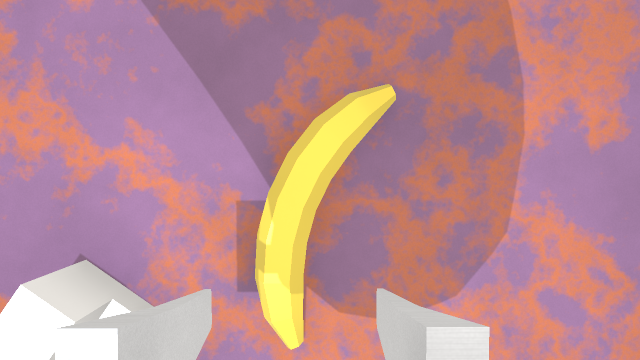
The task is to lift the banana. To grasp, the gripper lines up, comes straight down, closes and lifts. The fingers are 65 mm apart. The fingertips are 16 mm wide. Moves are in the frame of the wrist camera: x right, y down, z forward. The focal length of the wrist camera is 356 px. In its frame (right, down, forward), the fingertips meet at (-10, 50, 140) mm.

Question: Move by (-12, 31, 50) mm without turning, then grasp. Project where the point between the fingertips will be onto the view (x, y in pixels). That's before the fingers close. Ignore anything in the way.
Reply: (277, 332)

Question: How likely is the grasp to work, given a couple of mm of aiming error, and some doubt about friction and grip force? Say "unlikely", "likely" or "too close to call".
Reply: too close to call

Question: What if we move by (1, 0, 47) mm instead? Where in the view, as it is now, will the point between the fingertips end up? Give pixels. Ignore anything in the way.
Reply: (303, 275)
